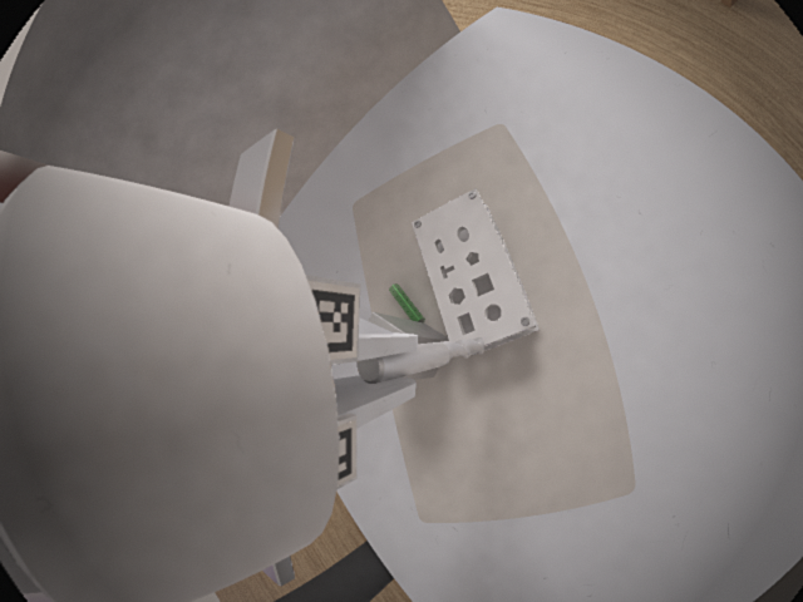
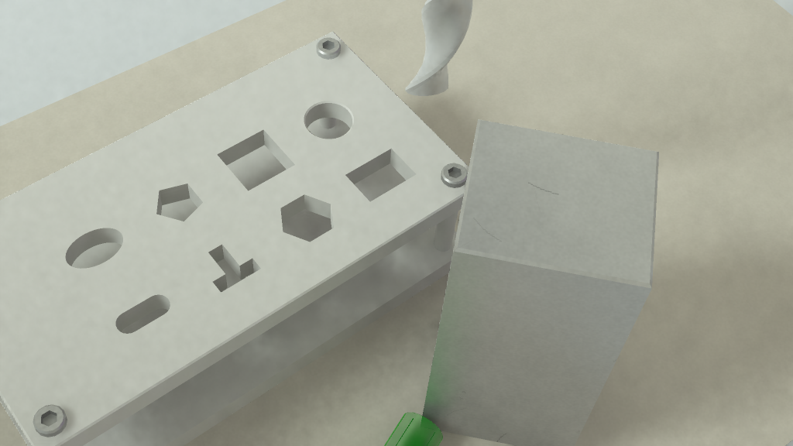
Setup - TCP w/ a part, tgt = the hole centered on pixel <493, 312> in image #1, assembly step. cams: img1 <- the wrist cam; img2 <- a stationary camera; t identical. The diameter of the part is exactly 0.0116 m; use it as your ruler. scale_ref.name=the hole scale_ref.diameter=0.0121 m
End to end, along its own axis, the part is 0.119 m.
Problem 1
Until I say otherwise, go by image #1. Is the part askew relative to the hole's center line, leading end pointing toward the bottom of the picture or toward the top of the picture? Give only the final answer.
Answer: up
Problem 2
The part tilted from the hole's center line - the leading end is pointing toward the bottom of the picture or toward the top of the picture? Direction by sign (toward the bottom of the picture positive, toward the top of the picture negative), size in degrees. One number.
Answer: -5.4
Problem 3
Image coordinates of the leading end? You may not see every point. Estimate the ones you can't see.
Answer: x=480, y=345
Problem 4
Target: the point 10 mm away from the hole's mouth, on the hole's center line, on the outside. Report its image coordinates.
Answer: x=489, y=310
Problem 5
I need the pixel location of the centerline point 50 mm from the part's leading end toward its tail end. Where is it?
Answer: x=452, y=351
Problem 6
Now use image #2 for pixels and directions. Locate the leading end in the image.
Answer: x=427, y=88
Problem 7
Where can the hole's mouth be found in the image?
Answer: x=328, y=119
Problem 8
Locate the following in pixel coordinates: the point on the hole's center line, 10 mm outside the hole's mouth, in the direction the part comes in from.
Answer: x=329, y=93
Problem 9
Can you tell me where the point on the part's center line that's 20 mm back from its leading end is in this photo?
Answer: x=442, y=30
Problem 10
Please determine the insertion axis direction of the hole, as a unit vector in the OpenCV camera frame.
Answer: [-0.06, 0.57, 0.82]
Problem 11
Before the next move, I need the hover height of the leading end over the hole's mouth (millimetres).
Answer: 11.2 mm
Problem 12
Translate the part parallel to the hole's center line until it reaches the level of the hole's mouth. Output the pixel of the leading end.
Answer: x=423, y=117
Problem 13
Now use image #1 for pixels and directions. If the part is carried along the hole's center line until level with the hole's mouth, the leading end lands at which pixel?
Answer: x=485, y=346
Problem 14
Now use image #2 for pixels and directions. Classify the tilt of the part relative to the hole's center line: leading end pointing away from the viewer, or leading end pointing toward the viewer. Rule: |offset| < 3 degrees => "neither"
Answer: neither
